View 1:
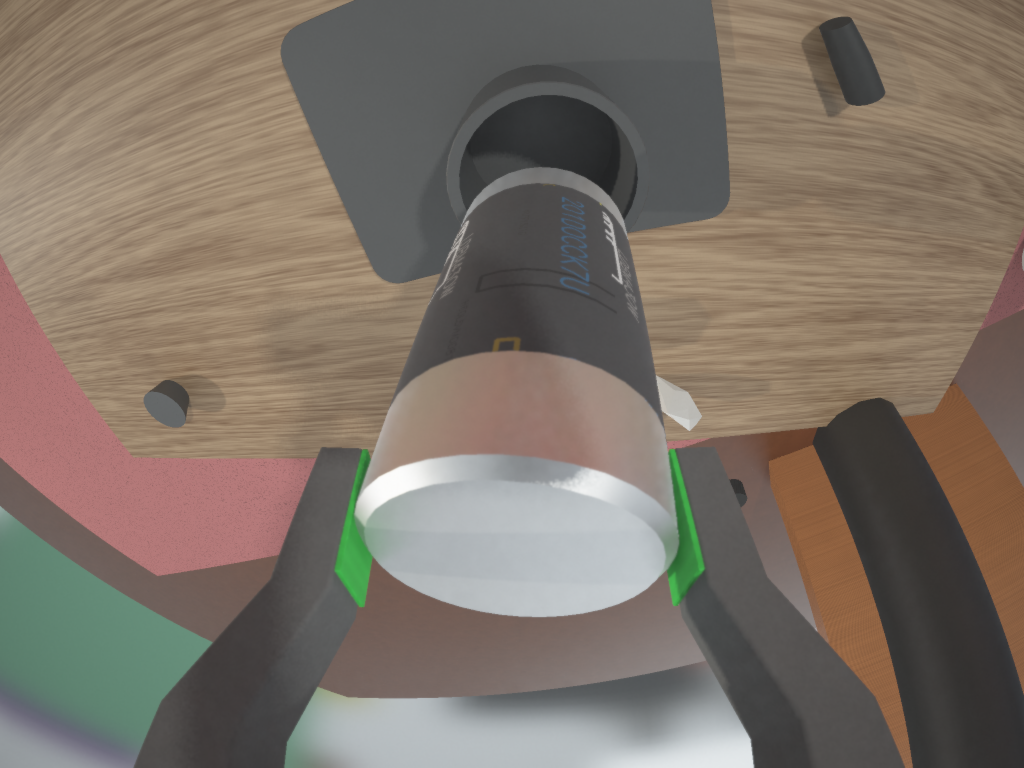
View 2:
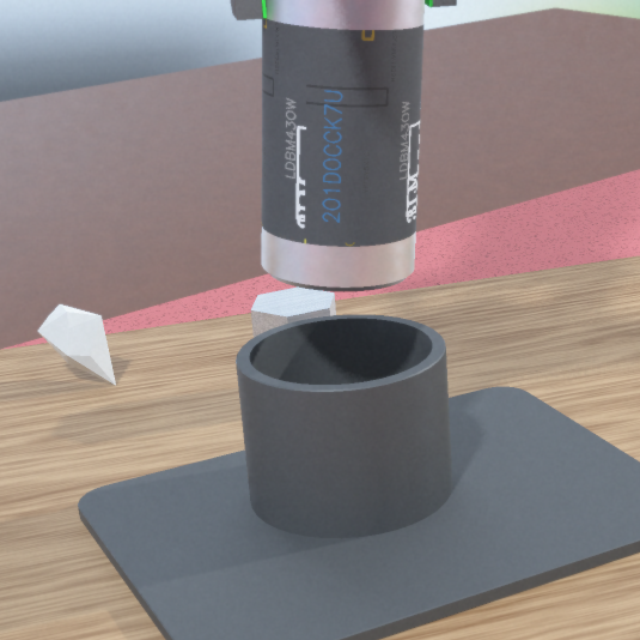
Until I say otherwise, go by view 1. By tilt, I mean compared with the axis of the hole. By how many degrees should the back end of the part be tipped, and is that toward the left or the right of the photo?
5.4°, toward the right.
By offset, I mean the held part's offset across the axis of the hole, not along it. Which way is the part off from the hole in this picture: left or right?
left
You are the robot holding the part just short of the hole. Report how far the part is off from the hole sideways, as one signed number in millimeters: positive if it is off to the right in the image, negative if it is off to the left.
-4.4 mm
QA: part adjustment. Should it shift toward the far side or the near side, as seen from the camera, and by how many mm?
Near side, 10.2 mm
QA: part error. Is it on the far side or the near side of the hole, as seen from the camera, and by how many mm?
Far side, 10.2 mm
